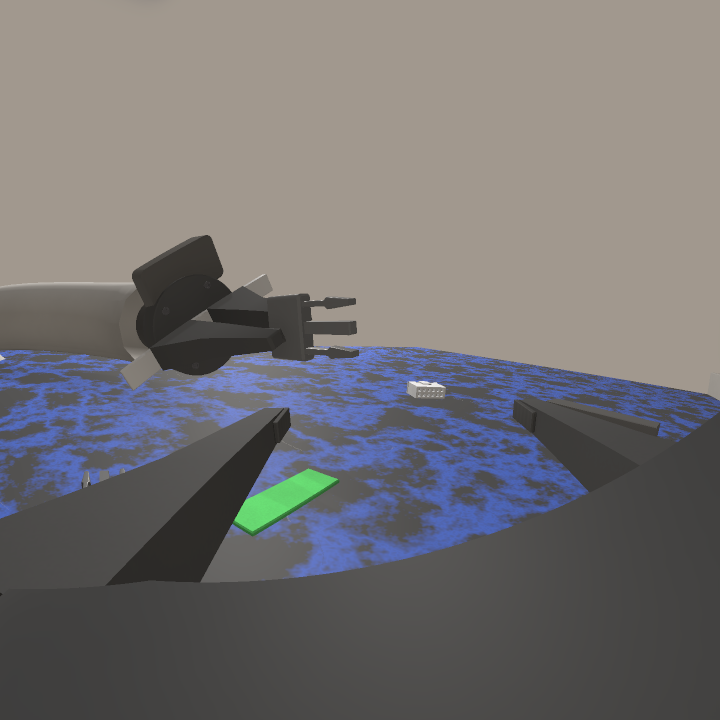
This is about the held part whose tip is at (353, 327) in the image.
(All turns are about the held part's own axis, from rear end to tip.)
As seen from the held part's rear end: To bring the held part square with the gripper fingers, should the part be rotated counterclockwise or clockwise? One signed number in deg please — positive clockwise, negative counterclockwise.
+24
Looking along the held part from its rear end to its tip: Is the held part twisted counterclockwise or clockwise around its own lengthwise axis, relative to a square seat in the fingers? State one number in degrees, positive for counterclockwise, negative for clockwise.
+24
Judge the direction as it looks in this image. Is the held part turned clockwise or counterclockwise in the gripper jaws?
clockwise
